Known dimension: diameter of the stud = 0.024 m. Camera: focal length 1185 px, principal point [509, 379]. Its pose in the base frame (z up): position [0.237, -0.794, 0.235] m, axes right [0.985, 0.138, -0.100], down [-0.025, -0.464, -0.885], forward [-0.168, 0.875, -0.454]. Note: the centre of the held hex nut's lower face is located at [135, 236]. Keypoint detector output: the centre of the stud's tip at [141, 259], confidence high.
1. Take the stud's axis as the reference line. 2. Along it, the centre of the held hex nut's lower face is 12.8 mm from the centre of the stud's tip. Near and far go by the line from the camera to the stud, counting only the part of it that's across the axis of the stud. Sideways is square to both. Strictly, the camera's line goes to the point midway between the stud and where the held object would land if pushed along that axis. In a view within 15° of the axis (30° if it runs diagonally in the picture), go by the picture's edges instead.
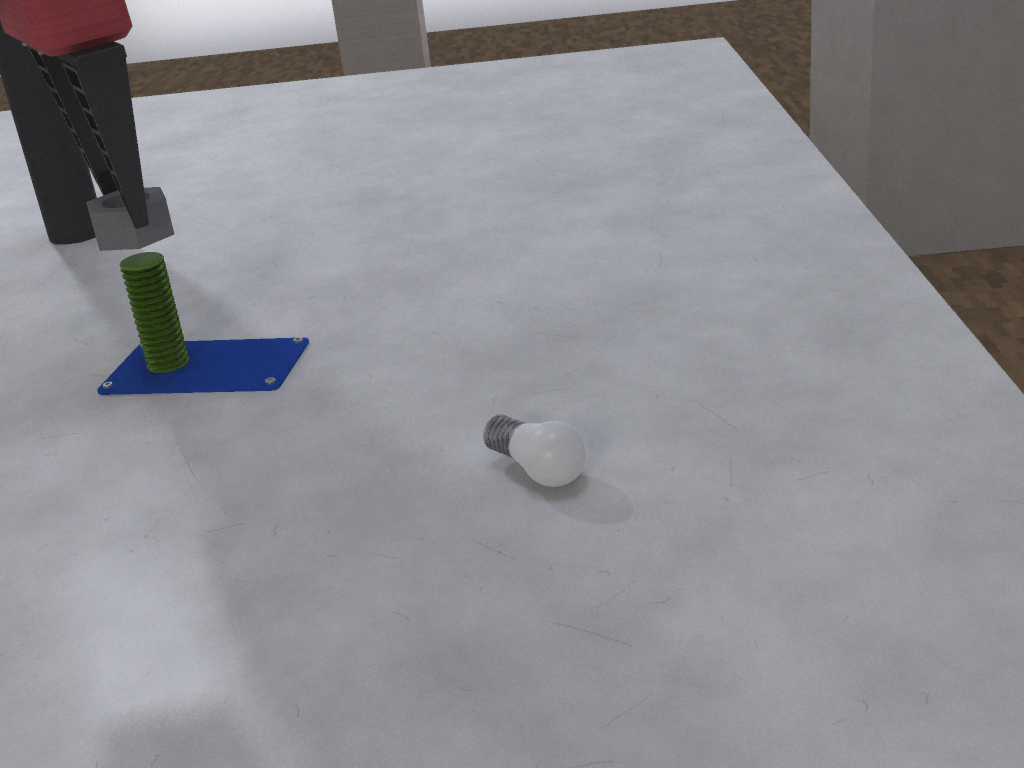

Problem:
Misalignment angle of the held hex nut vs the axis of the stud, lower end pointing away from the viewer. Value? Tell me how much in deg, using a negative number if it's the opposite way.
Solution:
0
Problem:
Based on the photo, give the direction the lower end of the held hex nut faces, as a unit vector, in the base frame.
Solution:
[0.00, 0.00, -1.00]
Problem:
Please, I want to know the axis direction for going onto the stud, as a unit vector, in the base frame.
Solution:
[0.00, 0.00, -1.00]
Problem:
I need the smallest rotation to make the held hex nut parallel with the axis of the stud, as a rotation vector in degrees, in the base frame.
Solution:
[0, 0, 0]
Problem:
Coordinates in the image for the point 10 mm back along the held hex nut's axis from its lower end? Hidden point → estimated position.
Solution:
[130, 218]
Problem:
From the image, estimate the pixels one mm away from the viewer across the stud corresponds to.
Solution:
0.6
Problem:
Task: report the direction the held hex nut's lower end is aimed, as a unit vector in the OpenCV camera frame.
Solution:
[0.10, 0.89, 0.45]
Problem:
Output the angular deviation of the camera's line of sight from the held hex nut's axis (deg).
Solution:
73°
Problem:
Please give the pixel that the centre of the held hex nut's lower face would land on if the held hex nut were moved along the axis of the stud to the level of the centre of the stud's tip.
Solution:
[141, 259]
